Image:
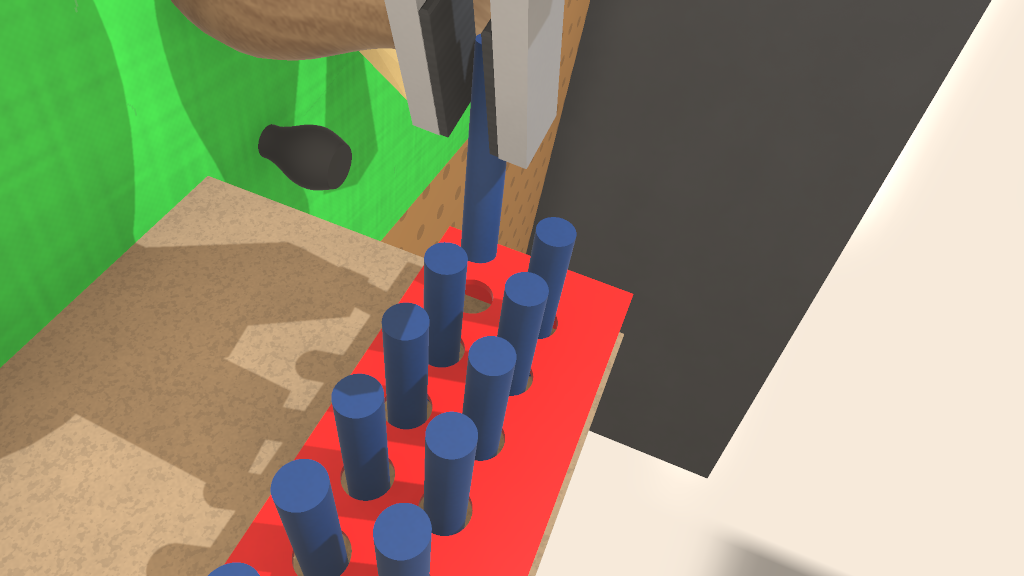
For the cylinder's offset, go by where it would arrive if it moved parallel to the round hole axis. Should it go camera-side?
Yes.
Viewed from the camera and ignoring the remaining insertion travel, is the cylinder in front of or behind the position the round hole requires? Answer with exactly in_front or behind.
behind
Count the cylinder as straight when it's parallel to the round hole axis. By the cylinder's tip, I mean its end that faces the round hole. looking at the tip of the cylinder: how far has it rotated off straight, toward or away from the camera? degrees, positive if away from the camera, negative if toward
-12.1°
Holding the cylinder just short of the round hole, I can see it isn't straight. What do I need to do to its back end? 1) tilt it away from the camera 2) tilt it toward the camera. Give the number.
2
